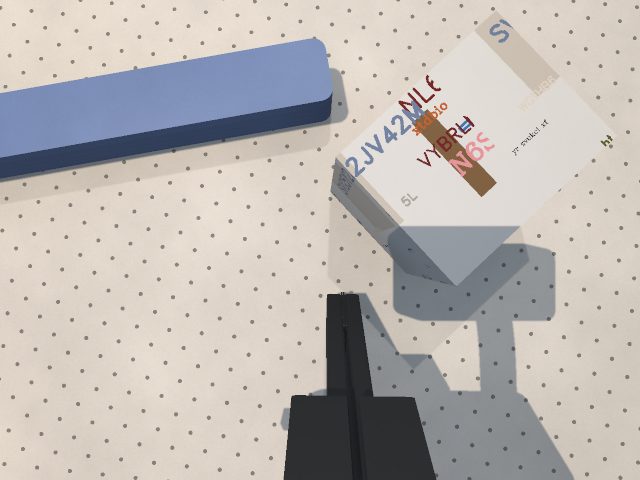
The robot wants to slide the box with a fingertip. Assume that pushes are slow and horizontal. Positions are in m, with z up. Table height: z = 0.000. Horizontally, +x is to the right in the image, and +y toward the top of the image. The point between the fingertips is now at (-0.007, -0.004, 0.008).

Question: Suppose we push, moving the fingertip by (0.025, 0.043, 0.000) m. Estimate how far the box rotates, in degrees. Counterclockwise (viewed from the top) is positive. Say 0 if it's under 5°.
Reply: 0
